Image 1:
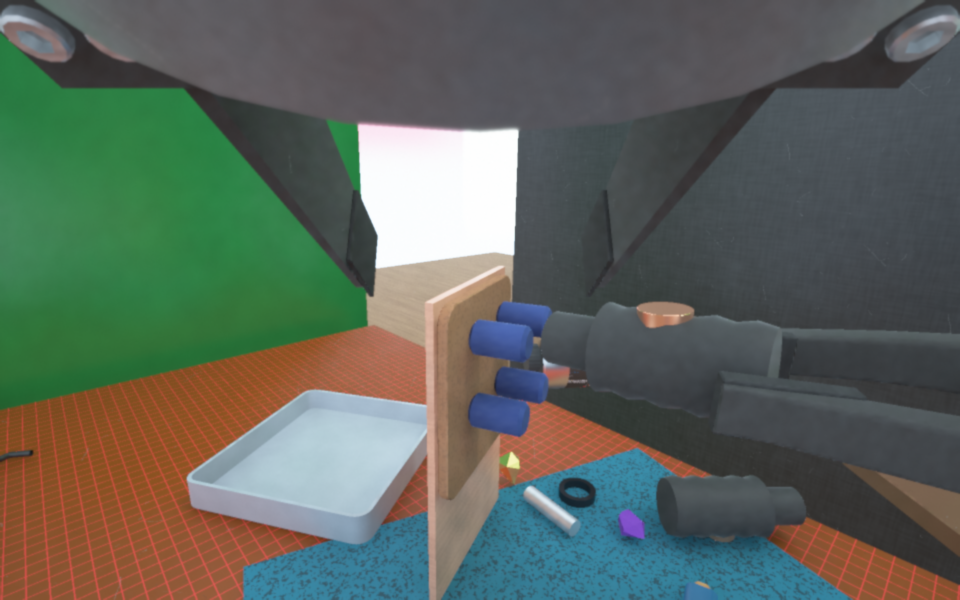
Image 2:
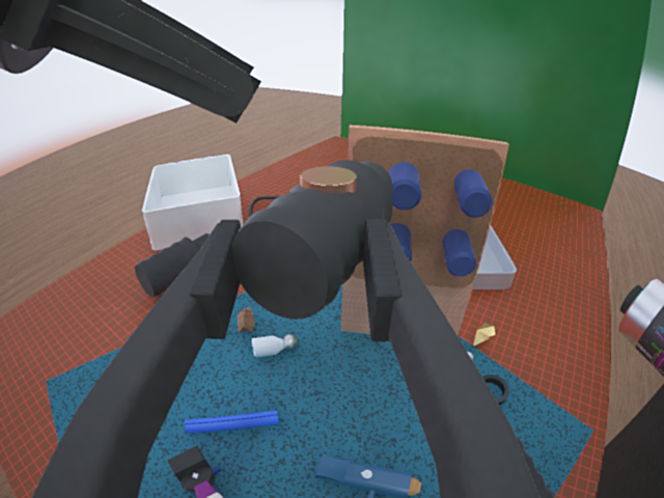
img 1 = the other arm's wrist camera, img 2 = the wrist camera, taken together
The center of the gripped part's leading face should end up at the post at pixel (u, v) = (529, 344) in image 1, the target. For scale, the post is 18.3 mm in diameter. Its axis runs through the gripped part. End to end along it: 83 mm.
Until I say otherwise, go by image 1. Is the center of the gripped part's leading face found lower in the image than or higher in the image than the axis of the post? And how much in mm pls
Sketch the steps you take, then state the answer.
Leading end at (553, 337), post at (529, 344)
Gap along the axis ≈ 16.0 mm
Pushed straight on, it lands at (519, 332)
Its miss has a component of 10.8 px up in the image
Scale that way ≈ 2.11 px/mm
Offset = 10.8 / 2.11 = 5.1 mm
So: 5.1 mm higher
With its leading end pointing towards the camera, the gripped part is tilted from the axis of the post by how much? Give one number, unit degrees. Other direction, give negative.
-16
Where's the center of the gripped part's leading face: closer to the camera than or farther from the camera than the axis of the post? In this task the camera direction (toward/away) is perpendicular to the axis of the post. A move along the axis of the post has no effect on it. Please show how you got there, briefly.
Image 1: leading end at (553, 337), post at (529, 344)
Image 2: leading end at (369, 184), post at (404, 196)
Let g be the gap along the axis, d the offset away from image 1's camera, and s the offset downward in image 1
s ≈ -5.1 mm
In image 1 it looks 10.1 mm out along the axis: 0.97 g + 0.25 d = 10.1
In image 2 it looks -16.4 mm across the axis (right is positive): 0.88 d - 0.48 s = -16.4
Solving: g = 15.9 mm, d = -21.4 mm
So: closer
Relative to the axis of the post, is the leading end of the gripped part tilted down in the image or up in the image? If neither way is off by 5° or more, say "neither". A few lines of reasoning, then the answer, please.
Leading end at (553, 337)
50 mm back along its center line: (670, 359)
If it were straight, that would be at (675, 354)
The difference has a component of 5.4 px down in the image
At about 2.57 px/mm, that's 5.4 / 2.57 = 2.1 mm
Its rear end leans asin(2.1 / 50) = 2° that way, so its leading end points up in the image
So: neither
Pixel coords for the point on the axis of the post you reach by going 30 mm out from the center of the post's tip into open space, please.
(590, 354)
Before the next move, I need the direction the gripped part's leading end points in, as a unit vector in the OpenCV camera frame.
[-0.78, -0.12, 0.61]
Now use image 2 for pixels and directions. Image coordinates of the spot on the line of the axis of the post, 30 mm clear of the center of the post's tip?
(405, 224)
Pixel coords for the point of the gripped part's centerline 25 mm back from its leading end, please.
(350, 203)
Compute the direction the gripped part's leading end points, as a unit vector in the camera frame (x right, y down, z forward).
[0.42, -0.46, 0.79]
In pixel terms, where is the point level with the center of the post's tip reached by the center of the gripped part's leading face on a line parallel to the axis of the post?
(371, 172)
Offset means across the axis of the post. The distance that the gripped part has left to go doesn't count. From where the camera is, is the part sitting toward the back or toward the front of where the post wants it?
front
